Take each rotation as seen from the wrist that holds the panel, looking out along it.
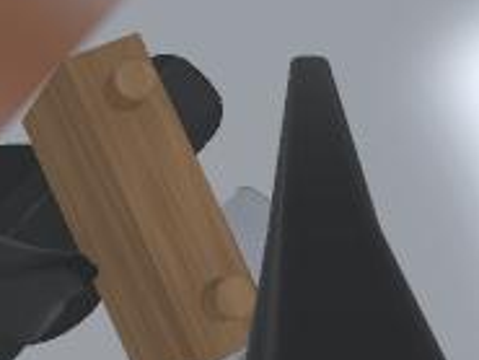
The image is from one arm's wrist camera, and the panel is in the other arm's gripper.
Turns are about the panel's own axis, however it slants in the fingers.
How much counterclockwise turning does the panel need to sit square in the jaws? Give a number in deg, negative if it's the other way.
-24
